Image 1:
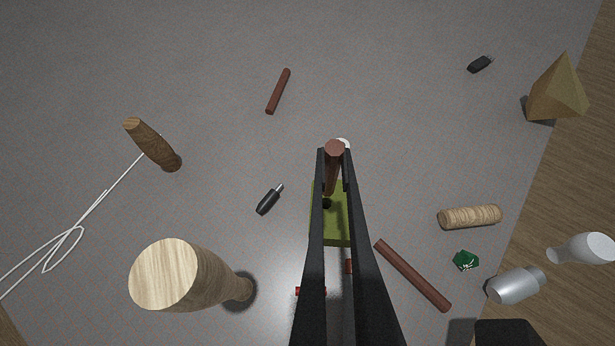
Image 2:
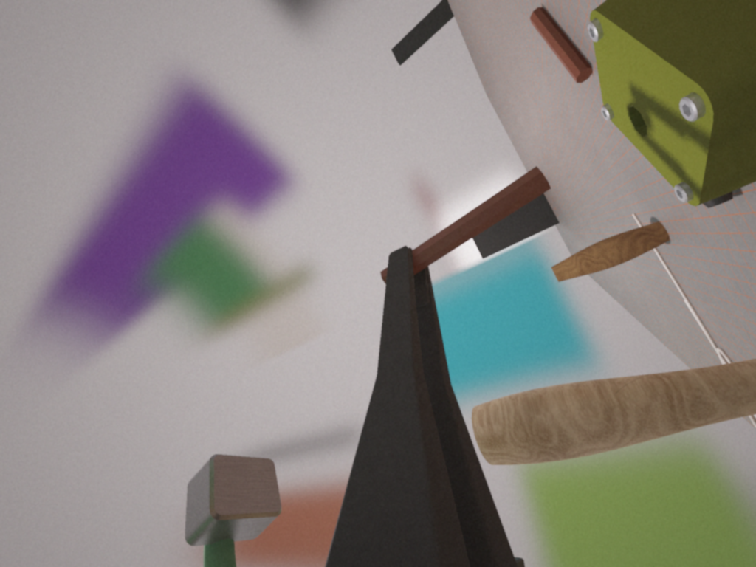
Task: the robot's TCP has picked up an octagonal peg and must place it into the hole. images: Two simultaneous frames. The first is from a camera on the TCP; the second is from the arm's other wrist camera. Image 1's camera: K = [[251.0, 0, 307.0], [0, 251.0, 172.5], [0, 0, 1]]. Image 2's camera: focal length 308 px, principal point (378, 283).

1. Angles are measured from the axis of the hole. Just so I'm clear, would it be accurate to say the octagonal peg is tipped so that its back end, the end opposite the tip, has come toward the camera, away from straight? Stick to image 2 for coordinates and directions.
Yes

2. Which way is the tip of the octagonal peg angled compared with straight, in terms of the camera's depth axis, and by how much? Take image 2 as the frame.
Away from the camera, 4°

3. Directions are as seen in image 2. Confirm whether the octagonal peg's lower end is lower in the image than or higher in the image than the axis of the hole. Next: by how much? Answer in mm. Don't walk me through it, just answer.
Lower, 1.0 mm

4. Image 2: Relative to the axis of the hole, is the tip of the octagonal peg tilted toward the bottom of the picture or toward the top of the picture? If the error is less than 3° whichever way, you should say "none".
Up
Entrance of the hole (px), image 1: (325, 203)
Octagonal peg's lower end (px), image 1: (327, 190)
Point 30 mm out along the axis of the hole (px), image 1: (327, 189)
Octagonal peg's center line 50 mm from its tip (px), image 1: (331, 166)
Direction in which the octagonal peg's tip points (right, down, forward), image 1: [0.02, 0.36, 0.93]
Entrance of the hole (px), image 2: (637, 122)
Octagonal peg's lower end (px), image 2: (543, 177)
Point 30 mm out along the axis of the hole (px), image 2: (542, 175)
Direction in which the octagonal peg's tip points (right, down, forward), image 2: [0.76, -0.50, -0.42]
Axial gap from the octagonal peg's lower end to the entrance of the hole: 30.2 mm
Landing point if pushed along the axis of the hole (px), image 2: (638, 124)
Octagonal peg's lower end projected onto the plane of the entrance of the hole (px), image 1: (325, 204)

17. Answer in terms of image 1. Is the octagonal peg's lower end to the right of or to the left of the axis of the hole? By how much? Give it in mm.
Left, 0.2 mm
